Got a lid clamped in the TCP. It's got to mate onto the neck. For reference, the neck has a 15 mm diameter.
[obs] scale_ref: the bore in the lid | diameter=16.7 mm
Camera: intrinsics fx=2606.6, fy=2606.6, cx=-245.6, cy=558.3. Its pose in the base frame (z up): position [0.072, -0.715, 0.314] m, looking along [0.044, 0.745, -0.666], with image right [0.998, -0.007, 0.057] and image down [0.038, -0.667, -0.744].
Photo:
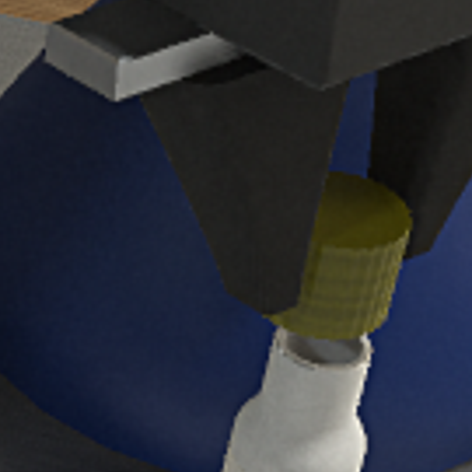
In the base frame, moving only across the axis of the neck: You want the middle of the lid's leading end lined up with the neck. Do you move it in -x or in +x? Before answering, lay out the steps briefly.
Move right ≈ 2.3 mm, along [0.95, -0.30, 0.00]
Move away from the camera ≈ 4.2 mm, along [0.30, 0.95, 0.00]
x: 2.3 × 0.95 + 4.2 × 0.3 = 3.4 mm
So: +x
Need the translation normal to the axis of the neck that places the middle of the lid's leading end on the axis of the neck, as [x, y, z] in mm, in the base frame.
[3.4, 3.3, 0.0]
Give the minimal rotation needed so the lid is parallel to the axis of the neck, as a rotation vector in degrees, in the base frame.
[0, 0, 0]
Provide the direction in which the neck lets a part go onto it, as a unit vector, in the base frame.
[0.00, 0.00, -1.00]
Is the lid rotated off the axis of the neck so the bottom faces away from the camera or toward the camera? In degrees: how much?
0°
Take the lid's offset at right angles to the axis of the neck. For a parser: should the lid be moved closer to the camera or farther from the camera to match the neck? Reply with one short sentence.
It should be moved farther from the camera.
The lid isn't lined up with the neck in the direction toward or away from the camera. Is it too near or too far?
Too near
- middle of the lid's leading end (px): [318, 299]
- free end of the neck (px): [323, 341]
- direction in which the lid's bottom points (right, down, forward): [-0.06, 0.74, 0.67]
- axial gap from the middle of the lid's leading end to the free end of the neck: 10.3 mm
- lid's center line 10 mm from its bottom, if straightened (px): [332, 244]
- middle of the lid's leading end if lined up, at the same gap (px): [337, 287]
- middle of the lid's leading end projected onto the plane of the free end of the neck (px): [304, 354]
